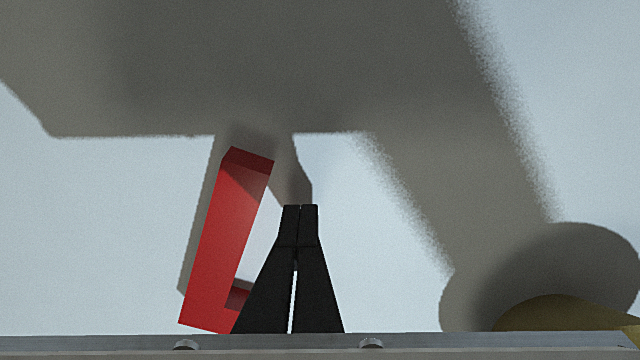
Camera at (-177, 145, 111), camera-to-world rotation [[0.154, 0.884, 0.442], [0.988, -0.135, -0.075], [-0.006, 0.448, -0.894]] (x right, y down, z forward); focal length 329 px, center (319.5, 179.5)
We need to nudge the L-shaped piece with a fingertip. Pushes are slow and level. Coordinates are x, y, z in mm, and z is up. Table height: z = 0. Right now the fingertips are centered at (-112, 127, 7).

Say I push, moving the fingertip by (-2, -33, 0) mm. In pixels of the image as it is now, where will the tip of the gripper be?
(213, 224)

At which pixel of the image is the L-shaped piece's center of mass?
(227, 263)

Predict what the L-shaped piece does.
It slides, and turns counterclockwise by about 25° (seen from above).
